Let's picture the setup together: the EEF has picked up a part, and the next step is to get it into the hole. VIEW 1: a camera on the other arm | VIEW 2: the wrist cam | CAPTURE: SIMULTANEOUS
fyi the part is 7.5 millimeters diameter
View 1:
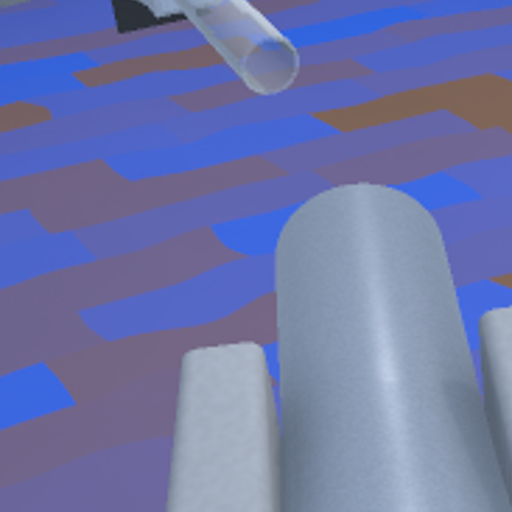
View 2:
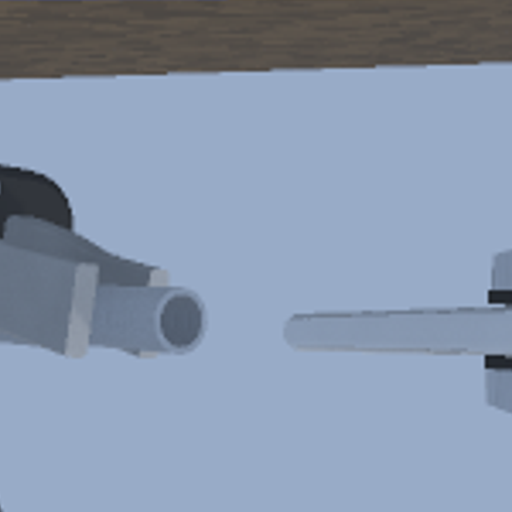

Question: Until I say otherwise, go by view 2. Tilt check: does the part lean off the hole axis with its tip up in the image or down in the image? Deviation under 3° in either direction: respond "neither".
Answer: neither
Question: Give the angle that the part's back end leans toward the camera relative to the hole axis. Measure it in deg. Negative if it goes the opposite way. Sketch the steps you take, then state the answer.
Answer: If it were straight, the part would be seen about 45° from end-on
It's seen about 29° from end-on
Its back end leans 45 - 29 = 16° toward the camera, so its tip points away from the camera
Final answer: 16
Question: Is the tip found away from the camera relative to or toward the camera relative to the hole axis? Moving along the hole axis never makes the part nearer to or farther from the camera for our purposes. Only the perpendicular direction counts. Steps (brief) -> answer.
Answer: View 2: tip at [300, 332], hole at [181, 320]
View 1: tip at [270, 65], hole at [359, 258]
Let g be the gap along the axis, d the offset away from view 2's camera, and s the offset downward in view 2
s ≈ 0.9 mm
In view 2 it looks 23.8 mm out along the axis: 0.62 g + 0.78 d = 23.8
In view 1 it looks -7.5 mm across the axis (right is positive): 1.0 d - 0.02 s = -7.5
Solving: g = 47.8 mm, d = -7.5 mm
Final answer: Toward
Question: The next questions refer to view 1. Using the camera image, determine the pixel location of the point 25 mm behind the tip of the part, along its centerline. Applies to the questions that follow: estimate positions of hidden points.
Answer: [218, 11]
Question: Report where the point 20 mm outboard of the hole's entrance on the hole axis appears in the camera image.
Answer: [345, 162]
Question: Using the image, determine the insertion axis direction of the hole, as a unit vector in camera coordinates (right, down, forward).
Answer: [-0.01, 0.51, -0.86]
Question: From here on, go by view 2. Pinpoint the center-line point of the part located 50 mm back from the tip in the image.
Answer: [449, 331]
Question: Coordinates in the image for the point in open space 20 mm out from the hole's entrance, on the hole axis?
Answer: [237, 324]
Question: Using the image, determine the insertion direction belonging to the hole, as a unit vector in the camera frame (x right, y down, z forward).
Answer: [-0.69, -0.05, 0.72]
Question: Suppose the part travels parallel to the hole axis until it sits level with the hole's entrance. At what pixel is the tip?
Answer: [156, 323]
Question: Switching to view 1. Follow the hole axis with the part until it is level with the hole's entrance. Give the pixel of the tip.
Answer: [279, 263]
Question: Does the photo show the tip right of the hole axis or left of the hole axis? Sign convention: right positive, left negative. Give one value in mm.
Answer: -7.6
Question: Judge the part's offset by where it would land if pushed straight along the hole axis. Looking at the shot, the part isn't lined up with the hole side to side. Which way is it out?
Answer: Left
